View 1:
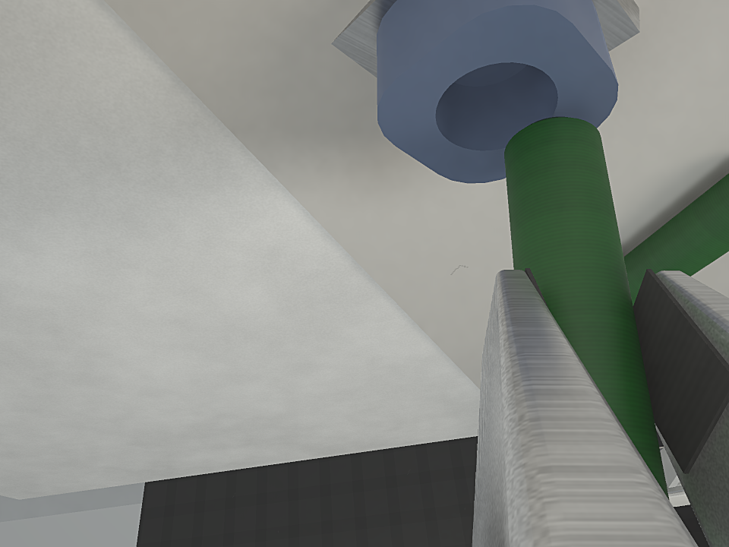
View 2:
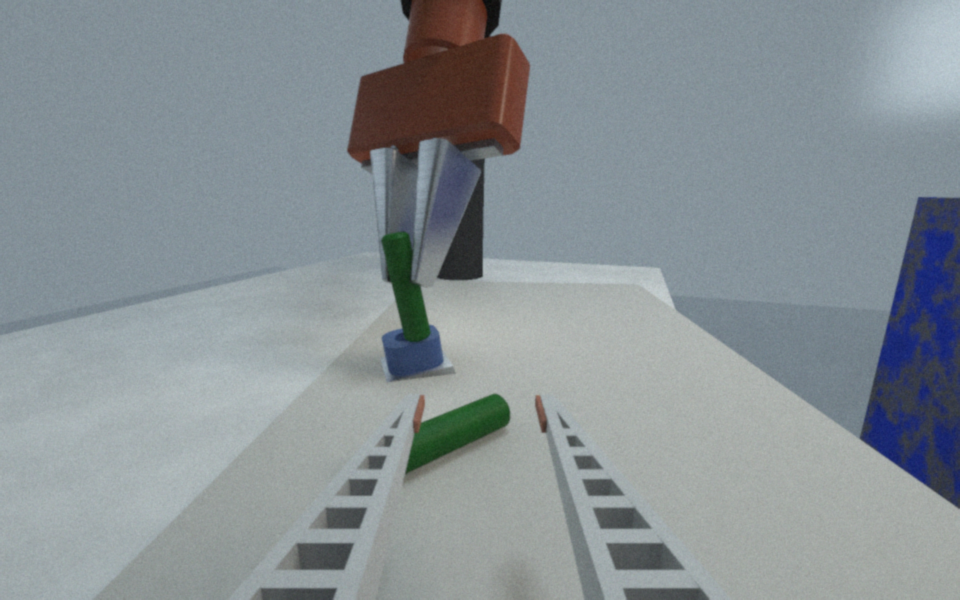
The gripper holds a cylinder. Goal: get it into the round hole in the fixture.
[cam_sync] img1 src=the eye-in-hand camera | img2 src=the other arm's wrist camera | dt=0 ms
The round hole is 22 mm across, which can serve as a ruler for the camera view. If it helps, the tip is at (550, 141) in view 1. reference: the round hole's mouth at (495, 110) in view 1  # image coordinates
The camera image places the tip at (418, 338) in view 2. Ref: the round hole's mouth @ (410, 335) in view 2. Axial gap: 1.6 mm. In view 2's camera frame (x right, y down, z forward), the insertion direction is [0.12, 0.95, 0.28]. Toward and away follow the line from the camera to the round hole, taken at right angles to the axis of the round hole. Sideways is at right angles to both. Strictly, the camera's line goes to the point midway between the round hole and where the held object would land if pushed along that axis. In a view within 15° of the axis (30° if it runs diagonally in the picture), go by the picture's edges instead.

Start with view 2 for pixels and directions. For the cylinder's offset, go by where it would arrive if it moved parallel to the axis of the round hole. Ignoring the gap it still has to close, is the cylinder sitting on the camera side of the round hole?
Yes
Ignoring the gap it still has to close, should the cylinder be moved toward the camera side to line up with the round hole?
No
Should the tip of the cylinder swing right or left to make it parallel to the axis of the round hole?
left
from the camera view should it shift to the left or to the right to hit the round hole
to the left
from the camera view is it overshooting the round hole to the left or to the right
to the right
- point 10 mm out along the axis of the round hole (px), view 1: (501, 153)
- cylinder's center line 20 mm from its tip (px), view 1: (562, 230)
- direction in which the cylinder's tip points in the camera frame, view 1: [0.05, -0.90, 0.44]
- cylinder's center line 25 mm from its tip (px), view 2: (410, 302)
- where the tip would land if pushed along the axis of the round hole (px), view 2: (418, 340)
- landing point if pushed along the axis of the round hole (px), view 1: (549, 135)
